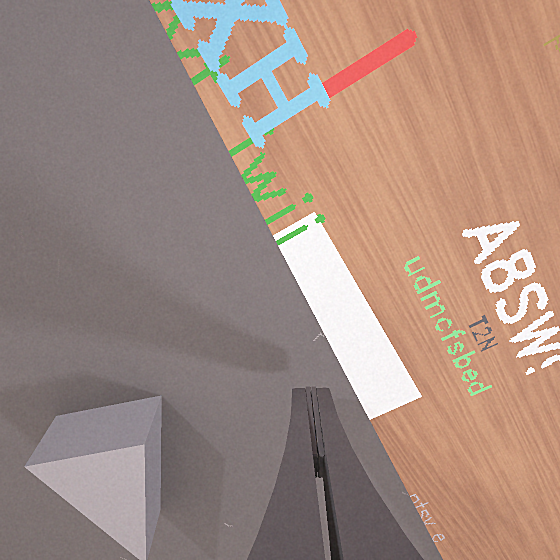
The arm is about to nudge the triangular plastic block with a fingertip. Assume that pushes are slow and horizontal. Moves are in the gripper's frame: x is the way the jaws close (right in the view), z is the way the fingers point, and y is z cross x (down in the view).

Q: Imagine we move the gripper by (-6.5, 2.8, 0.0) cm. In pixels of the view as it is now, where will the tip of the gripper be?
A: (118, 464)

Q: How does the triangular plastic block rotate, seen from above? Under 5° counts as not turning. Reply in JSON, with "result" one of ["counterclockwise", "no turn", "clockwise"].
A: {"result": "counterclockwise"}

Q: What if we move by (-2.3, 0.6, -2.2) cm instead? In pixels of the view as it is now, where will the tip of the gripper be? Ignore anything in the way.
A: (232, 466)
